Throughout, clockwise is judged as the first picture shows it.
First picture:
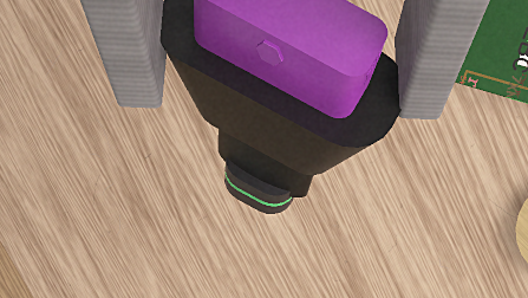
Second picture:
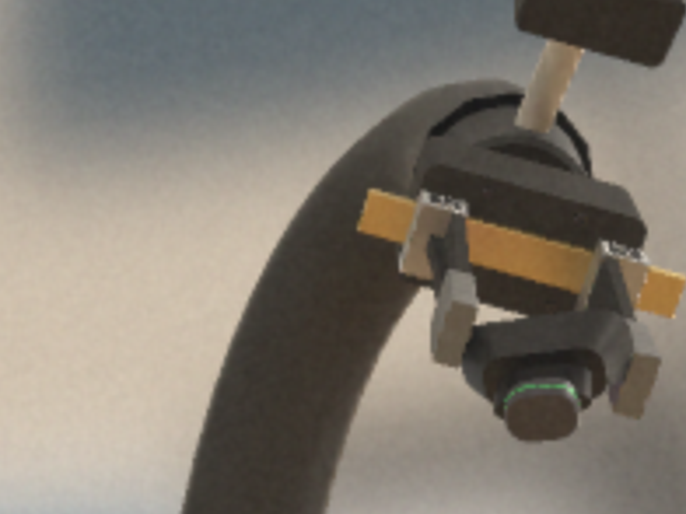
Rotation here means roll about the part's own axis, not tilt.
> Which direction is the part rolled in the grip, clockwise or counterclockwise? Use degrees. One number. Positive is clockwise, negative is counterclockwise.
26
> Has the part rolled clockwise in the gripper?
yes
